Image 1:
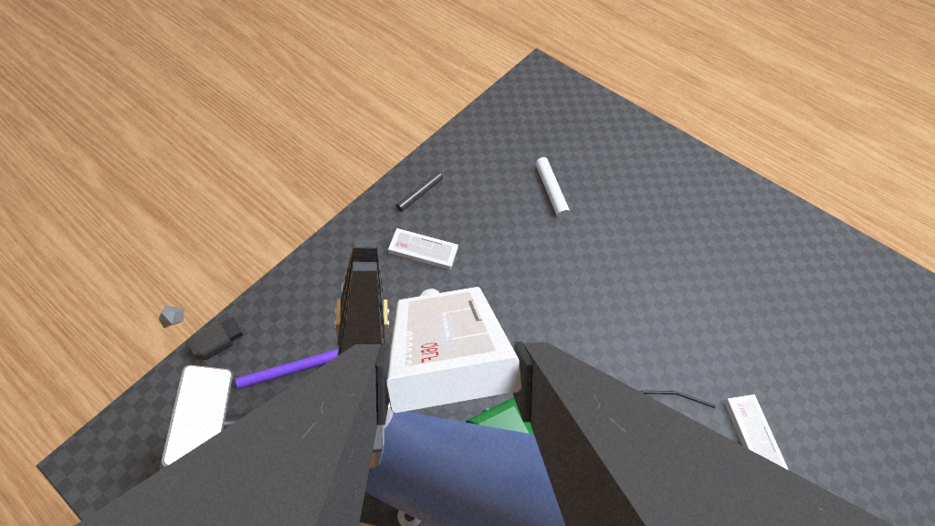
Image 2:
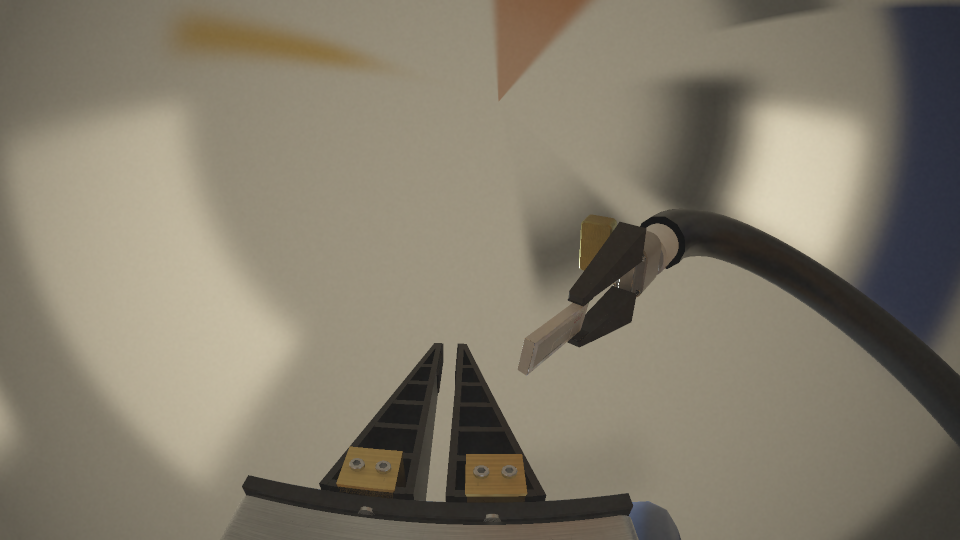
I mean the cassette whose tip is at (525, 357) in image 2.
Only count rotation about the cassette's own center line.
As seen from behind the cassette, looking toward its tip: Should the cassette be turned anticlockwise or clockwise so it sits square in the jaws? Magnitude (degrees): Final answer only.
9 degrees clockwise

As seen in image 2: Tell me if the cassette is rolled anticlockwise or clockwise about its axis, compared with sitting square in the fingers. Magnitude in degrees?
9 degrees clockwise

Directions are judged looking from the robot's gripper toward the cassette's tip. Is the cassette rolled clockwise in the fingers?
No

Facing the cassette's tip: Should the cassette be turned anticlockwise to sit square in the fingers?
Yes
